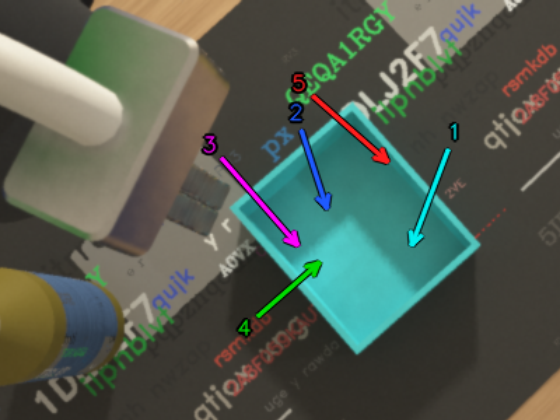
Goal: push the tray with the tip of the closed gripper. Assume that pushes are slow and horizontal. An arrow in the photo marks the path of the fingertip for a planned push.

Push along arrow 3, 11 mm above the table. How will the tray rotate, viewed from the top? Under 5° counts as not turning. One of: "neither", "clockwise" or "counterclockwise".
counterclockwise
